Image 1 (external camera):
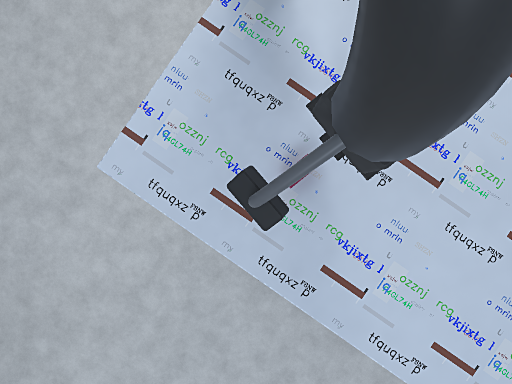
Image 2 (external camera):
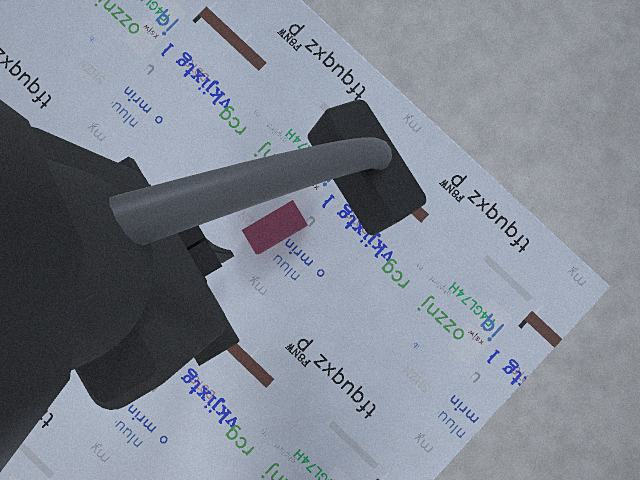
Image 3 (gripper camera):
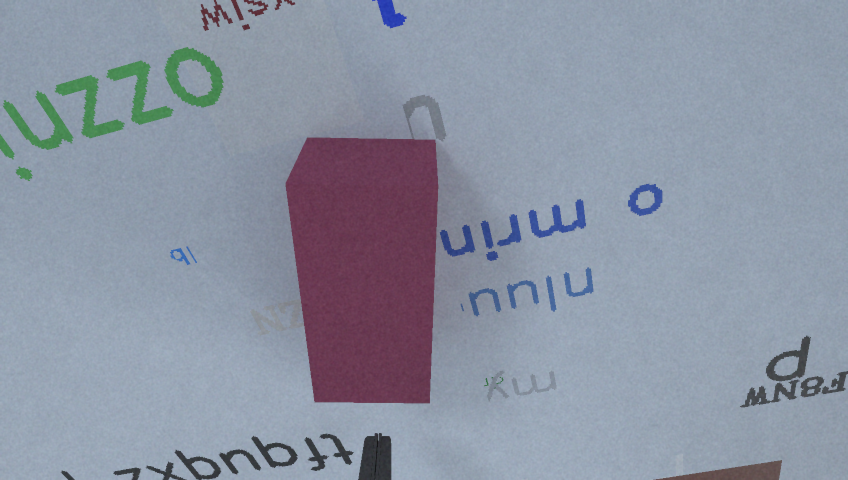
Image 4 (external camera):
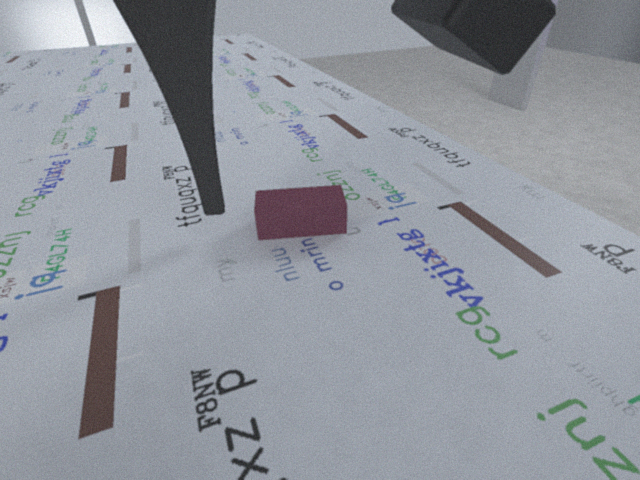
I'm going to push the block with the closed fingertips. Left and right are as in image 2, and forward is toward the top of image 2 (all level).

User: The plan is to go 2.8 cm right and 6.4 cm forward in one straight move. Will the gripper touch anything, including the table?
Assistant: Yes.
